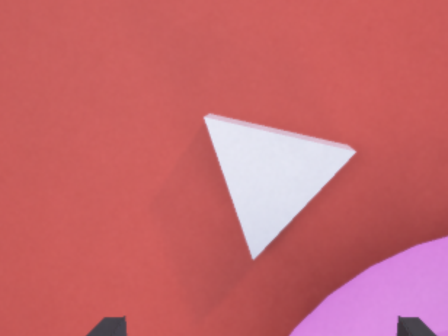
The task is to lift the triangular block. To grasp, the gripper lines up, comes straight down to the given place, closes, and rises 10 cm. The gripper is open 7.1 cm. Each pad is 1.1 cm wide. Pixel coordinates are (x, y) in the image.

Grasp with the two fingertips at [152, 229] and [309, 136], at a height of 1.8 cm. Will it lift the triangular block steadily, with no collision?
No
